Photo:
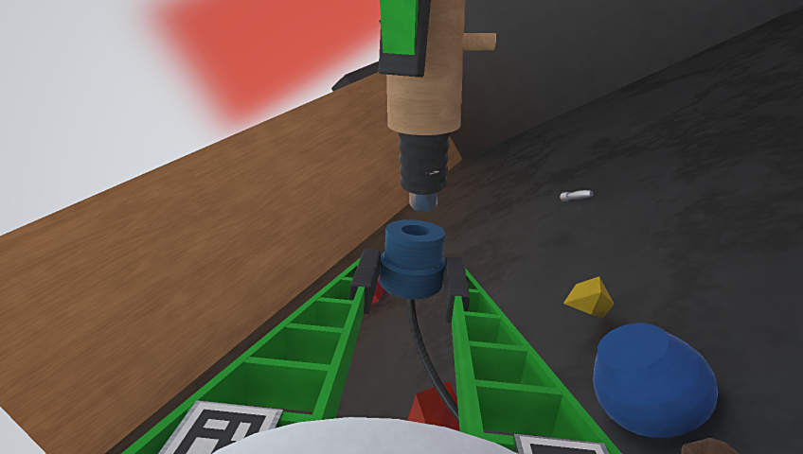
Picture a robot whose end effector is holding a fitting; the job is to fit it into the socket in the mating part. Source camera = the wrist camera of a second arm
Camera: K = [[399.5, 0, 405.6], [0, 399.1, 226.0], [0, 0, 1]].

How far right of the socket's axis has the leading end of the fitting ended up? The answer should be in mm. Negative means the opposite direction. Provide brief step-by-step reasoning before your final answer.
Tip at [423, 203], socket at [415, 230]
Gap along the axis ≈ 10.2 mm
Pushed straight in, it lands at [421, 227]
Its miss has a component of 5.3 px right
Scale that way ≈ 2.54 px/mm
Offset = 5.3 / 2.54 = 2.1 mm
So: 2.1

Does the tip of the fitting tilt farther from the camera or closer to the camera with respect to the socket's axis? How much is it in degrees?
farther, 21°

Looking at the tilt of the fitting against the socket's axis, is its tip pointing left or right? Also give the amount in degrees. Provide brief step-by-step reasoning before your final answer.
Tip at [423, 203]
30 mm back along its center line: [423, 133]
If it were straight, that would be at [431, 124]
The difference has a component of 6.4 px left
At about 2.85 px/mm, that's 6.4 / 2.85 = 2.2 mm
Its back end leans asin(2.2 / 30) = 4° that way, so its tip points right
So: right, 4°

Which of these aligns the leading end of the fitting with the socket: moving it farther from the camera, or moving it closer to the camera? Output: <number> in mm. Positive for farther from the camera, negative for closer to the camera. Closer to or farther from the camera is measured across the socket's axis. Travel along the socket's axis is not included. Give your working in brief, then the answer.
Tip at [423, 203], socket at [415, 230]
Gap along the axis ≈ 10.2 mm
Pushed straight in, it lands at [421, 227]
Its miss has a component of 2.9 px farther from the camera
Scale that way ≈ 0.91 px/mm
Offset = 2.9 / 0.91 = 3.2 mm
So: -3.2

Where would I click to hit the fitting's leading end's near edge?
[423, 211]

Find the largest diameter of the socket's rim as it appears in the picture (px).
28 px

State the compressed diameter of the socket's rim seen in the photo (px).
10 px

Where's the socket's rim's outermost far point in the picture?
[416, 225]

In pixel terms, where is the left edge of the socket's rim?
[401, 228]

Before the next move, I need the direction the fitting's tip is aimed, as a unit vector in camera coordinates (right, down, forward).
[0.02, 0.75, 0.66]
